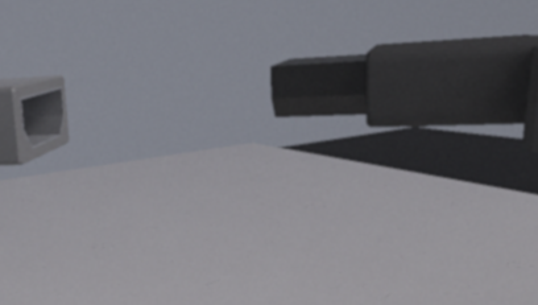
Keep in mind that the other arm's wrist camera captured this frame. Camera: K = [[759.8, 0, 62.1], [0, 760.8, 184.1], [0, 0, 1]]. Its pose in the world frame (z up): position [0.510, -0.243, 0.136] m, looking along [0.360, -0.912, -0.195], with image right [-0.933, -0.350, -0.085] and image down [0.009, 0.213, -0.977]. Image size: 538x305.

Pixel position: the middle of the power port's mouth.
(44, 117)
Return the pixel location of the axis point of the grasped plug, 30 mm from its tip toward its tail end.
(469, 78)
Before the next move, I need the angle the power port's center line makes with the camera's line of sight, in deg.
68°
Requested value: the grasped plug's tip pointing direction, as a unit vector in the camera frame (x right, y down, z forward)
[-0.91, -0.01, 0.42]
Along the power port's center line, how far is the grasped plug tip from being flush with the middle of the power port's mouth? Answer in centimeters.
4.55 cm
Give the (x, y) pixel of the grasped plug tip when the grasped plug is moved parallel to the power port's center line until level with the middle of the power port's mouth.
(46, 99)
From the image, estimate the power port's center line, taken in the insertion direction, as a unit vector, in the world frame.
[1.00, 0.00, 0.00]
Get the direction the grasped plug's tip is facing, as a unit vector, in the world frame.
[1.00, -0.07, 0.00]
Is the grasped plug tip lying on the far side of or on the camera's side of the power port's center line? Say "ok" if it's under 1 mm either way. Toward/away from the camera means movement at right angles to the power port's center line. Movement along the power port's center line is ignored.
Far side
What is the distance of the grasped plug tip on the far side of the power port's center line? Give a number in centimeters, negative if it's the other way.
0.15
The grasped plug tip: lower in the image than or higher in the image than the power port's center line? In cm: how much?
Higher, 0.34 cm
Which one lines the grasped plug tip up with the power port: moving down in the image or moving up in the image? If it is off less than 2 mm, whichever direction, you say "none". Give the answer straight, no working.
Down
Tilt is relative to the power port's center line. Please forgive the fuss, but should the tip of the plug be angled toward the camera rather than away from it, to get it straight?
Yes
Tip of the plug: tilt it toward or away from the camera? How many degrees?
Toward, 4°
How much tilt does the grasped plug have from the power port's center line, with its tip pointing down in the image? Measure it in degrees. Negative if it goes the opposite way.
0
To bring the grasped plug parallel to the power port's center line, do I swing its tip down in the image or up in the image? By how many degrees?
0°
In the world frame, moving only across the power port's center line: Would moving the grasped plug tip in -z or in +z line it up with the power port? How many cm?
-z, 0.32 cm
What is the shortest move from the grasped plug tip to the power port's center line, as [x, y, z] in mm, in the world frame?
[0.0, 1.9, -3.2]
